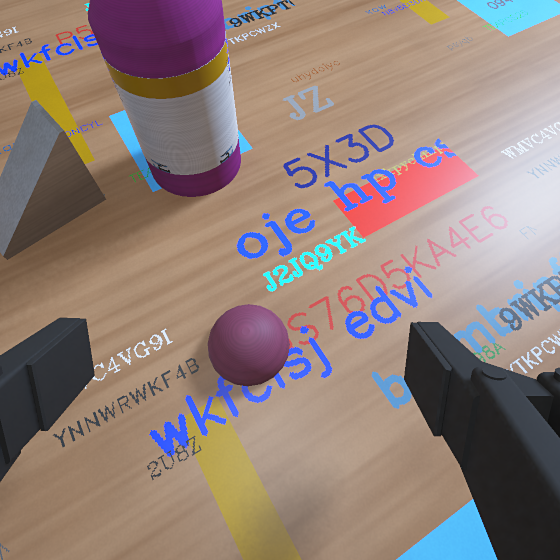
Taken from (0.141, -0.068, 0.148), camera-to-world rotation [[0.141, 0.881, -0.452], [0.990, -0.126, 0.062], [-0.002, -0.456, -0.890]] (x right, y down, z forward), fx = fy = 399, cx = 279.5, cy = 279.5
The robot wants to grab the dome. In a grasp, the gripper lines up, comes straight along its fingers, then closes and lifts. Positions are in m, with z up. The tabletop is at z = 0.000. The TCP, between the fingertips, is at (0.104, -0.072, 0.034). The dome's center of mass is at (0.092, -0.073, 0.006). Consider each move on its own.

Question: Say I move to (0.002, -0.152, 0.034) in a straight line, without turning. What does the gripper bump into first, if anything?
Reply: The bottle

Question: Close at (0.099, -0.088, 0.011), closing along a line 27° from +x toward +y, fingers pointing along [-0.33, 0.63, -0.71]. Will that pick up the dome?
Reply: No.
